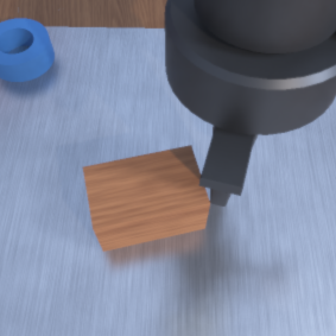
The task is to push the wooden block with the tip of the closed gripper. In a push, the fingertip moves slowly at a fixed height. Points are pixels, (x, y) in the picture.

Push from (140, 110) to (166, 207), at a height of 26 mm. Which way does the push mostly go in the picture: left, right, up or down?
down

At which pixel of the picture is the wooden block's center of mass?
(146, 199)

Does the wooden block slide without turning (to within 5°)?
No.
